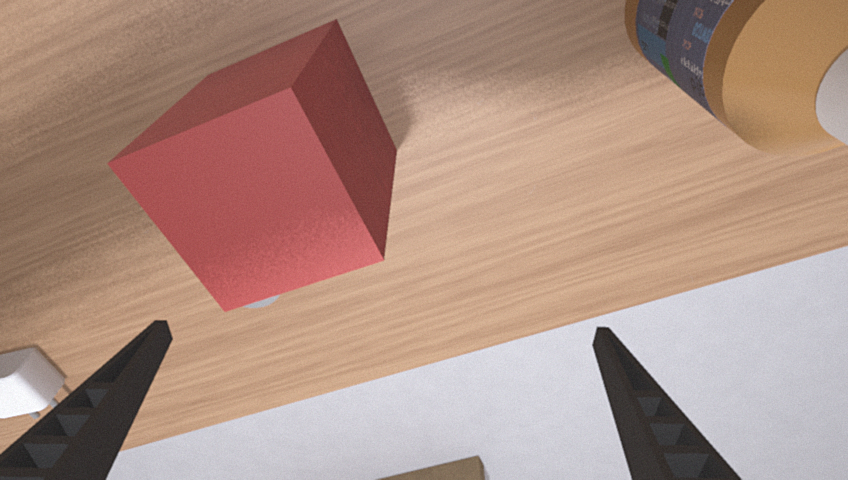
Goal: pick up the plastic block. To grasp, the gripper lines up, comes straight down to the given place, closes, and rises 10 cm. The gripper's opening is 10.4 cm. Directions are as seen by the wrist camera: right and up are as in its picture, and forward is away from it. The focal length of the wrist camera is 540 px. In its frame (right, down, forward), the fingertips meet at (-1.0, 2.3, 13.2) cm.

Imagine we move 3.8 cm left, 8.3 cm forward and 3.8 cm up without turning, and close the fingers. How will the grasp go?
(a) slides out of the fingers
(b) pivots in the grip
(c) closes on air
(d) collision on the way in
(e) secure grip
e

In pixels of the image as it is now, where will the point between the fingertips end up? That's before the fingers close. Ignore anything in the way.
(303, 201)
